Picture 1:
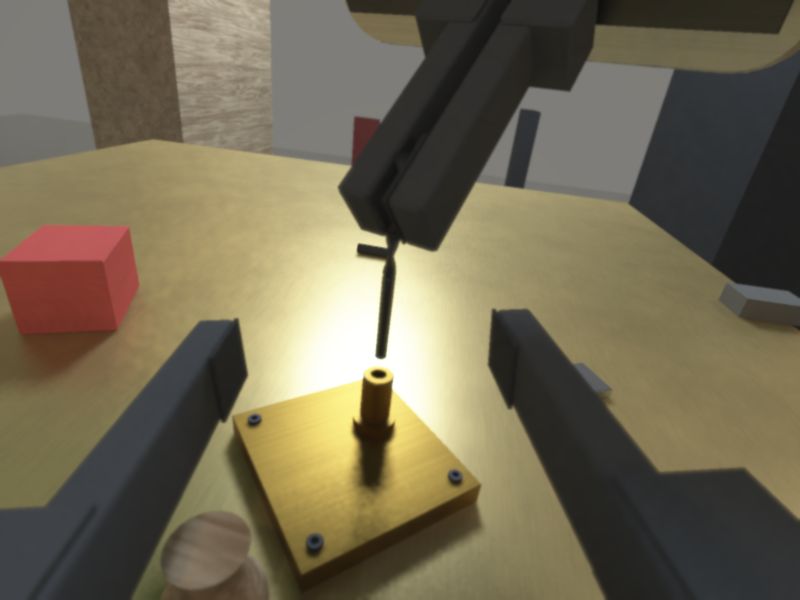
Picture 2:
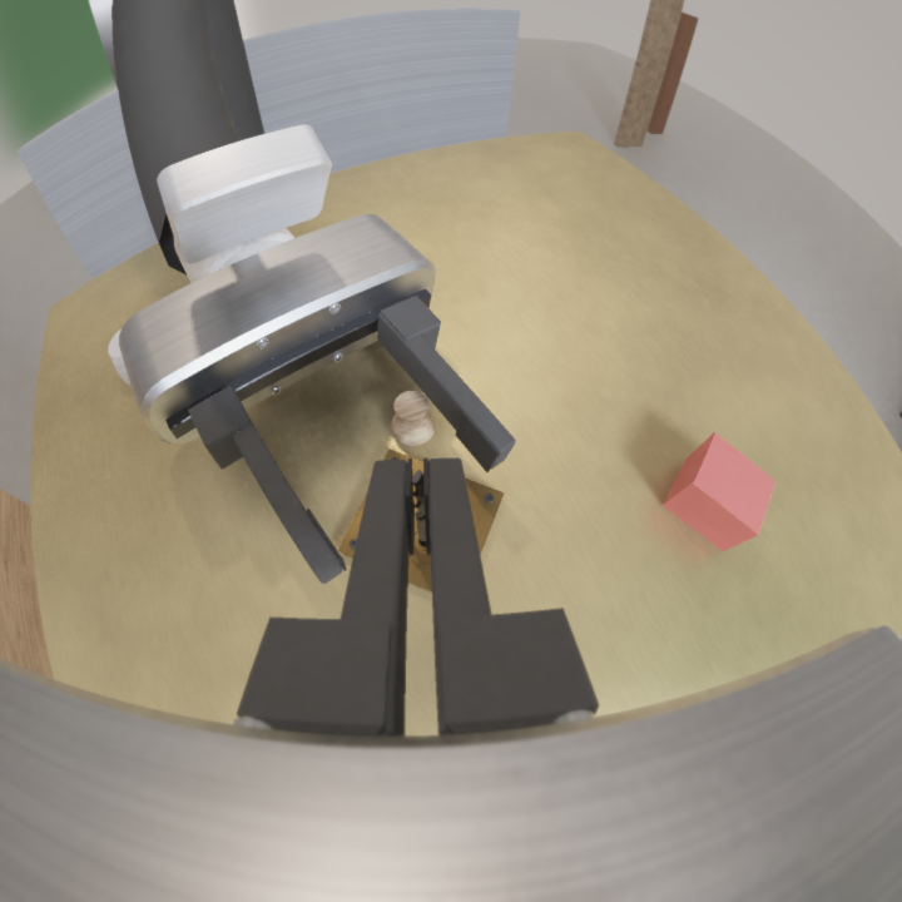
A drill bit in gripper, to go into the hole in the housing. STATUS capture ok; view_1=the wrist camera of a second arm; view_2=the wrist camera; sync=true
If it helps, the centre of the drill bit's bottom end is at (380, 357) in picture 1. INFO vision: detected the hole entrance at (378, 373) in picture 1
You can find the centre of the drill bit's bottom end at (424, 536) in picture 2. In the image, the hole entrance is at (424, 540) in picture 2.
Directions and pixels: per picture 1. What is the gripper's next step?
It's lined up and straight, so slide it straight in.
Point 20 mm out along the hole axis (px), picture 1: (384, 317)
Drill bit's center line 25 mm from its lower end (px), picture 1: (388, 281)
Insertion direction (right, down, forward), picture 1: [-0.11, 0.88, 0.46]
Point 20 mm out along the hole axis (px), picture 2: (423, 526)
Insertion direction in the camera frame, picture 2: [-0.03, 0.44, 0.90]
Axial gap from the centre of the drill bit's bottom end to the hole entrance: 6.3 mm
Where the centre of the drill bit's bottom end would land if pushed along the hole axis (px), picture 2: (424, 540)
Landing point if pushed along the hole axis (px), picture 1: (378, 374)
